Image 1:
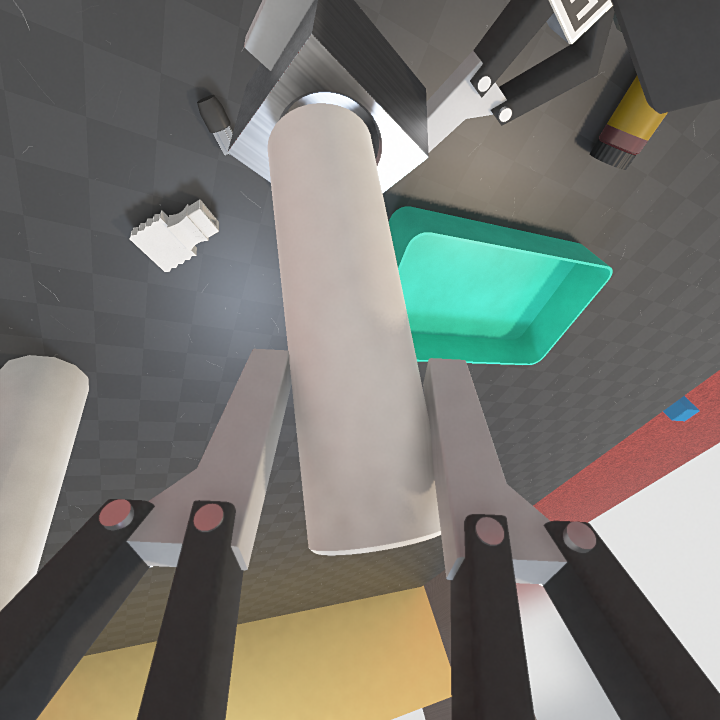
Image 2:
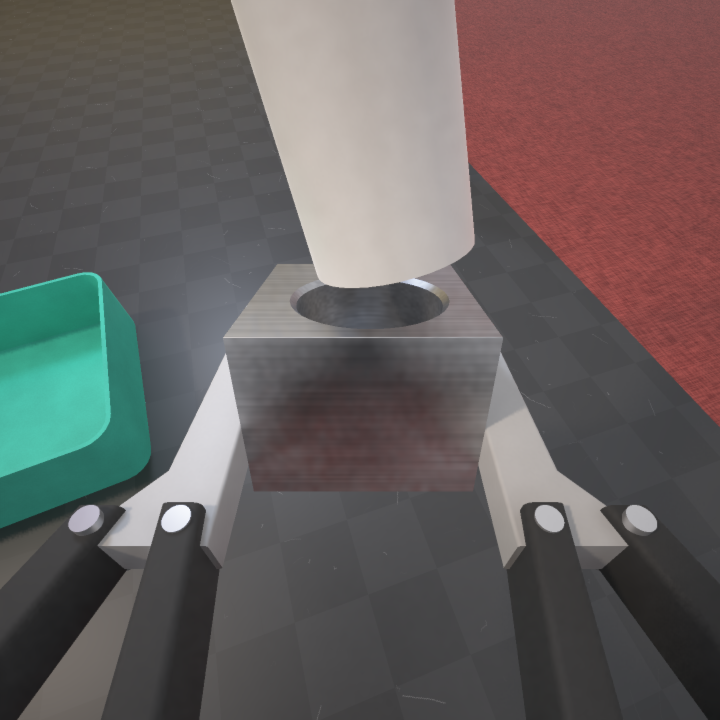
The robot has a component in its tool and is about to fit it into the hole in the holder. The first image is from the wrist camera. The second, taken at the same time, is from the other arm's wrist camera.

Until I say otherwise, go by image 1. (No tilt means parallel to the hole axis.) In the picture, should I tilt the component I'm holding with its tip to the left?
No
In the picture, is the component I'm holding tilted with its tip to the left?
Yes
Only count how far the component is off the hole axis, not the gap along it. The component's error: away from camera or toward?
Toward the camera.
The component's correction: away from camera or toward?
Away from the camera.
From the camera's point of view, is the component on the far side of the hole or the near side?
The near side
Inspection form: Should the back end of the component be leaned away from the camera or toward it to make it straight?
The back end should be leaned 5° toward the camera.
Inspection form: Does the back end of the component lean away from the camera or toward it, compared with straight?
The back end leans 5° away from the camera.
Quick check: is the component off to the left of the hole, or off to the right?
It's off to the left.
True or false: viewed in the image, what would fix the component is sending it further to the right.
True
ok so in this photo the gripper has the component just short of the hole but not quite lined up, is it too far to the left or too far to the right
too far to the left
